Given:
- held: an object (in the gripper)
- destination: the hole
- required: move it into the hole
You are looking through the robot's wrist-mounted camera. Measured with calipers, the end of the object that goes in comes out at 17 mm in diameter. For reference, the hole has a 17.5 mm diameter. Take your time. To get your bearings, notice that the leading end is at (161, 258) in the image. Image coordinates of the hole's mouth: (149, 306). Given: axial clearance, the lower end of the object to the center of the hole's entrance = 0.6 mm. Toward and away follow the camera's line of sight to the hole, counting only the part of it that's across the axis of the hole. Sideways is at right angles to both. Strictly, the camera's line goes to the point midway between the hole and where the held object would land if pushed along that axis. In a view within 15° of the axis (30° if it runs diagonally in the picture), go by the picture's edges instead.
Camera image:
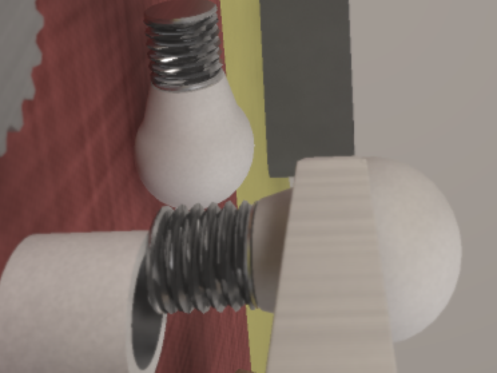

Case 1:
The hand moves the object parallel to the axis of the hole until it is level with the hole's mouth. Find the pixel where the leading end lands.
(157, 258)
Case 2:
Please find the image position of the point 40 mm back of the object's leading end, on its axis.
(403, 244)
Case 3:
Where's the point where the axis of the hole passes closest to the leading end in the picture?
(153, 306)
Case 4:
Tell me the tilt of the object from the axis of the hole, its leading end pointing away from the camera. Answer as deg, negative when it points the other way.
3
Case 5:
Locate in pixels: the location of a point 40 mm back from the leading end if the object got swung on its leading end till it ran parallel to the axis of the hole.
(403, 251)
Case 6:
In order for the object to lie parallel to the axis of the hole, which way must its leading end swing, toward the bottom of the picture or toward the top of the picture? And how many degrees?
Up, 1 degree
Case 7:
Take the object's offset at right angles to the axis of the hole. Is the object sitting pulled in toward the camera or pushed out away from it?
Pushed out away from the camera, 3 mm.
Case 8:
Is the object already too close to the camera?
No
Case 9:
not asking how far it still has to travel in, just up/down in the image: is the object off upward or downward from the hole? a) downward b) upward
b
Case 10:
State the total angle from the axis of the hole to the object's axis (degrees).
3 degrees
